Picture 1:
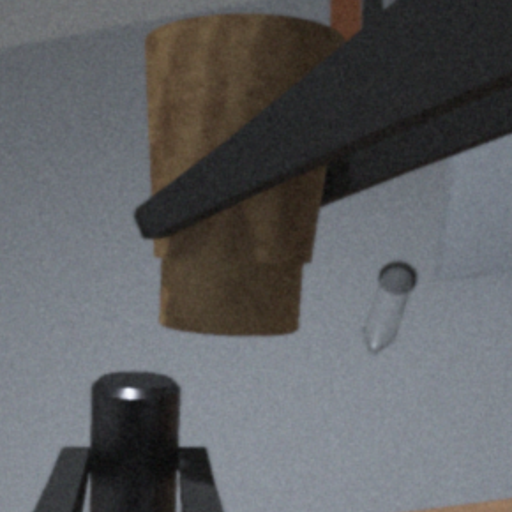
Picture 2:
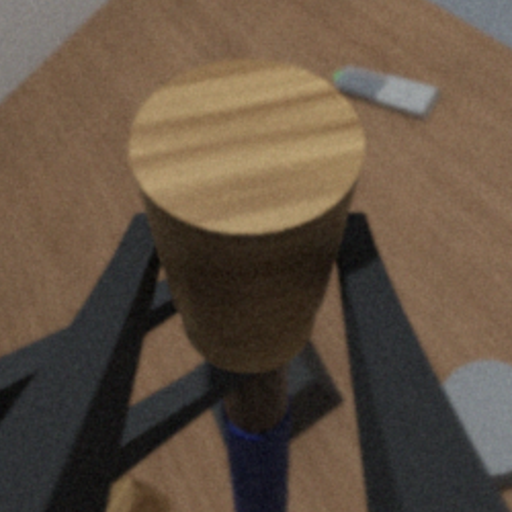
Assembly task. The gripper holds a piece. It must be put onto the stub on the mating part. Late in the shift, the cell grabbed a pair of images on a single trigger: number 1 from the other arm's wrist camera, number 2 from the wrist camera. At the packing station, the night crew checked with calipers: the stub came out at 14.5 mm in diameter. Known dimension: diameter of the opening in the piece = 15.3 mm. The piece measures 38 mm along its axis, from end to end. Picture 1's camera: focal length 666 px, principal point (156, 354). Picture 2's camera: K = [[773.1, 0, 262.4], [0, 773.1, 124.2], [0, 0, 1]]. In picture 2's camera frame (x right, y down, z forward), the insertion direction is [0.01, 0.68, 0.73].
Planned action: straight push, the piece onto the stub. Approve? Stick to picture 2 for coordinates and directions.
Not yet. Shift the piece 15.5 mm away from the camera. Then push it straight on.
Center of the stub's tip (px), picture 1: (136, 379)
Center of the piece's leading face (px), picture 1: (228, 326)
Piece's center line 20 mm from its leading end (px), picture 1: (235, 185)
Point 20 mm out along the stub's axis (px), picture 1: (139, 253)
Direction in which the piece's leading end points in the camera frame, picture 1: [-0.03, 0.98, 0.18]
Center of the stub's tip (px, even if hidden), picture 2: (248, 260)
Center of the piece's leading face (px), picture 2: (248, 310)
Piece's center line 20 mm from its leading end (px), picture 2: (247, 232)
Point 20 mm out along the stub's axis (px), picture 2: (245, 189)
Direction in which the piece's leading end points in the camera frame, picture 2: [-0.01, 0.69, 0.72]
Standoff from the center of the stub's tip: 10.3 mm
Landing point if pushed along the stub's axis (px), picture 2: (250, 343)
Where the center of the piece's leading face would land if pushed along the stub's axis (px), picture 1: (224, 394)

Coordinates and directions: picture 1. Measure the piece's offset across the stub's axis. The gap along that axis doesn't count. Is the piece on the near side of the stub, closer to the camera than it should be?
Yes

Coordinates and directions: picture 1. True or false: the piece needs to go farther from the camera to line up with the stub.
True
